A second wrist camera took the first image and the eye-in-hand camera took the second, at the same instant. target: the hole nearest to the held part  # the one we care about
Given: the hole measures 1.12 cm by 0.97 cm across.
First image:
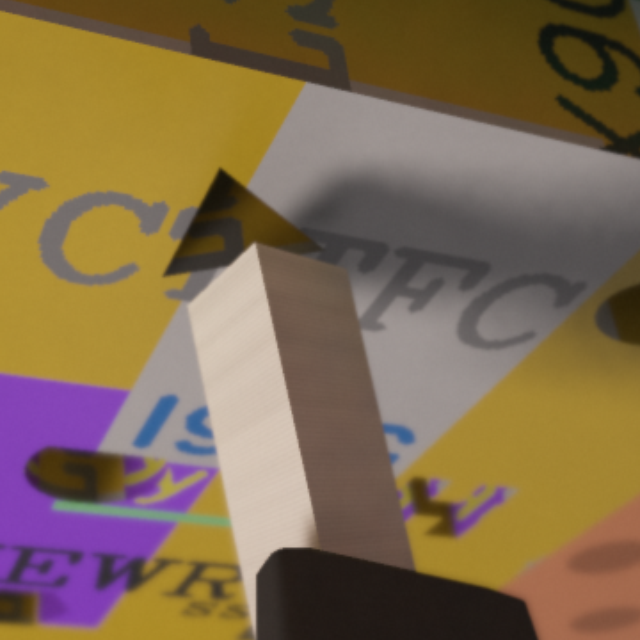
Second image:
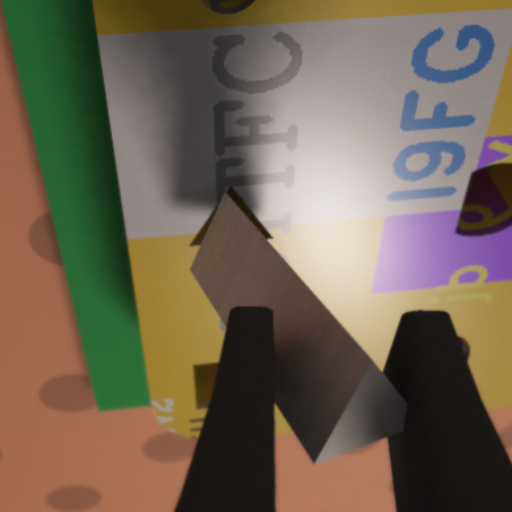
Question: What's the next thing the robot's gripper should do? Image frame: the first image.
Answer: Swing the held part's rear end 6° to the left and 20° nearer to the camera, pivoting on its tip. Shift the held part 1 mm to the left. Then slide it straight in.
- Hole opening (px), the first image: [235, 234]
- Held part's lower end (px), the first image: [263, 273]
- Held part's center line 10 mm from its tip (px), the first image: [295, 425]
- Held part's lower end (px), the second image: [228, 237]
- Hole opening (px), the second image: [231, 224]
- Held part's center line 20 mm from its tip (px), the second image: [301, 329]
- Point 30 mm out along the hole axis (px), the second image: [268, 436]
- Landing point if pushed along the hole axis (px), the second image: [225, 217]
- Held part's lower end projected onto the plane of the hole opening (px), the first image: [258, 230]
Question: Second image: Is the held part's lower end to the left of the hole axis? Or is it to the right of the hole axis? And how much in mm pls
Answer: 1 mm left
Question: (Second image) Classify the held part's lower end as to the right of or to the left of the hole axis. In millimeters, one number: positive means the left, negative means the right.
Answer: 1
